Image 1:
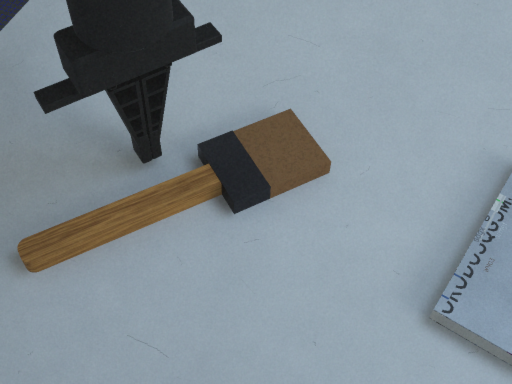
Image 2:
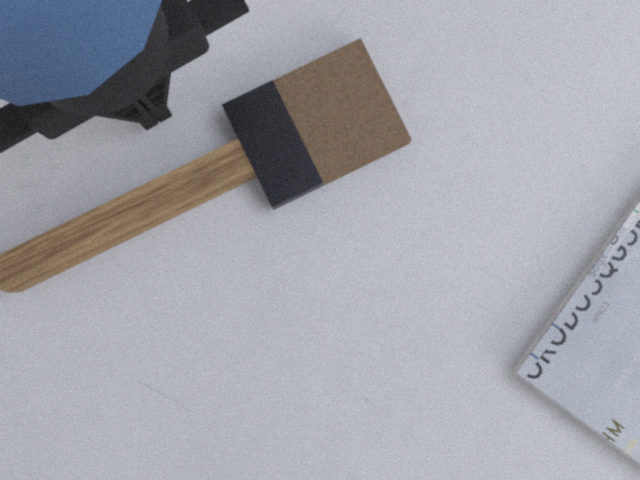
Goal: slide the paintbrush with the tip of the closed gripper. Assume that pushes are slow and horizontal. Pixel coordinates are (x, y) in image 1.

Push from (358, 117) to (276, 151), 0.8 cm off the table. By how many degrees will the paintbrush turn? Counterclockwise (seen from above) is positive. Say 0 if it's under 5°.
0
